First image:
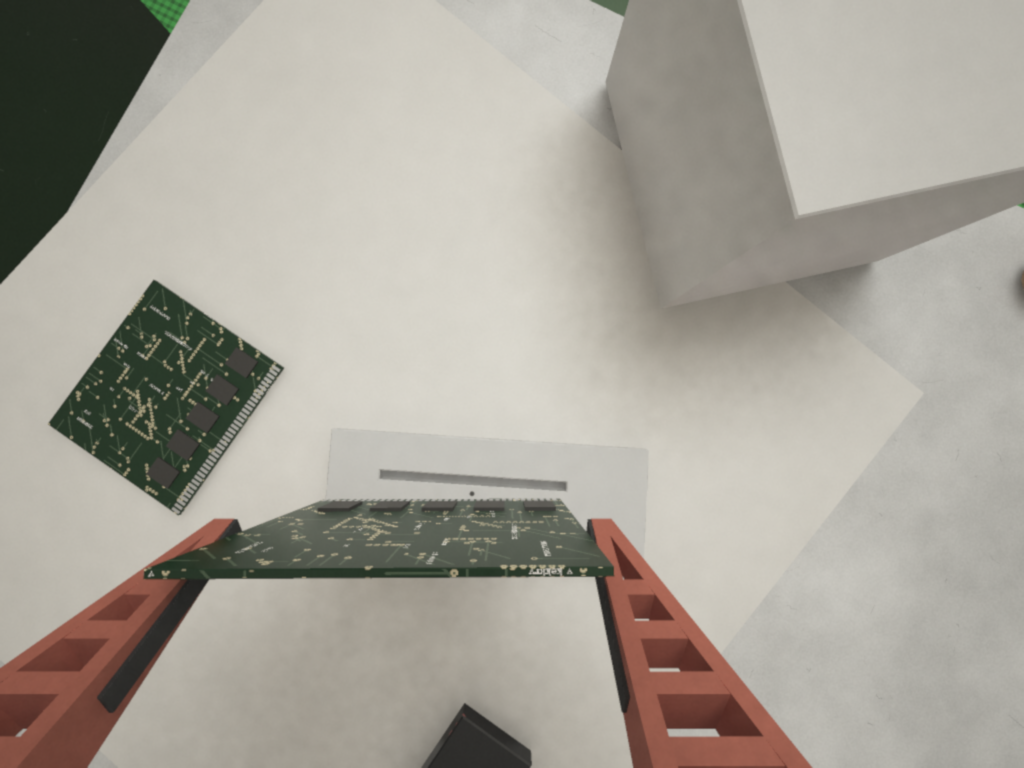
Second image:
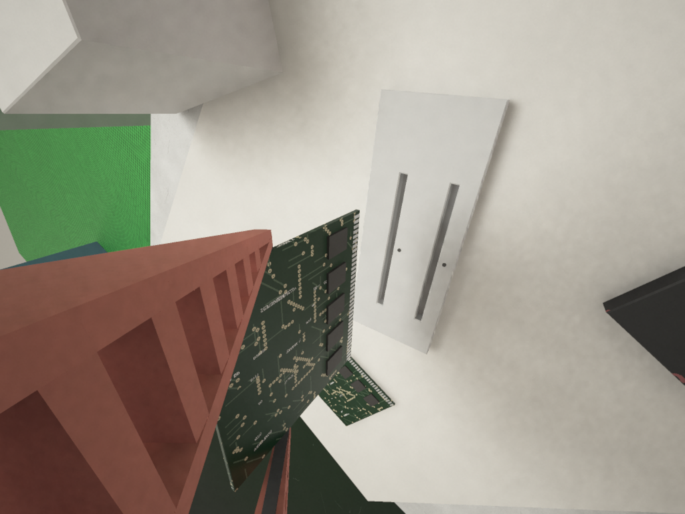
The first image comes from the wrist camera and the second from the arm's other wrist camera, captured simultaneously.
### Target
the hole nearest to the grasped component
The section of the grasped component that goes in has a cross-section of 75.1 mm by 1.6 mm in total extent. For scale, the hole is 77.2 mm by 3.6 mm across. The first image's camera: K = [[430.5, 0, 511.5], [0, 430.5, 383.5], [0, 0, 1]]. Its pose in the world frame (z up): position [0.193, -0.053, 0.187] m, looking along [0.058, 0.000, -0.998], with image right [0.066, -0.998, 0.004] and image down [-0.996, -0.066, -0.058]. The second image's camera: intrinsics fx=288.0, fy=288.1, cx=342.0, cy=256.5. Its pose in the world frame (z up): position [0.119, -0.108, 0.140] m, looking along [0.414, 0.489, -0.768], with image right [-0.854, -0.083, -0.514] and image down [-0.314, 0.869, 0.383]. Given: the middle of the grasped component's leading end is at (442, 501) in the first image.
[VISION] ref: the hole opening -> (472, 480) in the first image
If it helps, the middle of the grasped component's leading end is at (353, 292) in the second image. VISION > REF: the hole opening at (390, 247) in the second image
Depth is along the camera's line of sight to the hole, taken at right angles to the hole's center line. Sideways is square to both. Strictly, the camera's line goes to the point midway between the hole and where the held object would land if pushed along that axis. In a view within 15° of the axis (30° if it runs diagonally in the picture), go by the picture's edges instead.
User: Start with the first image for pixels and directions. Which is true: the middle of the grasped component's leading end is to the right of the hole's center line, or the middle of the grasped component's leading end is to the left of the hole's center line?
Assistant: left
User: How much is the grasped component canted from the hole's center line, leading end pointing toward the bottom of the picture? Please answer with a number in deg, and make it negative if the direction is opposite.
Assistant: 2.7
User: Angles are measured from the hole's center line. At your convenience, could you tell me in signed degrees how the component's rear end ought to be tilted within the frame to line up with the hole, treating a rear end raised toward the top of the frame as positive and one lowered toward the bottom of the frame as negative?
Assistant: -2.7°
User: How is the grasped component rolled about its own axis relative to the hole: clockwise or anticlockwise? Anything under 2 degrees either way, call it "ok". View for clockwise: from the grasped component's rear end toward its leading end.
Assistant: anticlockwise
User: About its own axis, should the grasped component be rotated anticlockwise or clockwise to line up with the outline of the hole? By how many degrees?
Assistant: clockwise, 3.8 degrees
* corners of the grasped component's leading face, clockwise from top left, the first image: (329, 499), (555, 498), (555, 503), (328, 504)
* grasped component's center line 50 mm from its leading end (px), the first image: (407, 542)
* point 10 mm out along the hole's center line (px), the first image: (470, 485)
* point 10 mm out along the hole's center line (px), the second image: (382, 254)
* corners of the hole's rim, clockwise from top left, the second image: (400, 173), (407, 174), (382, 305), (376, 303)
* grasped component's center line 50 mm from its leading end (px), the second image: (267, 366)
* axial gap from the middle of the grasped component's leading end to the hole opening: 40 mm
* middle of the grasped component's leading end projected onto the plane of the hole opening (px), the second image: (388, 257)
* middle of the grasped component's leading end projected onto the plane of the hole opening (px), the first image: (457, 480)
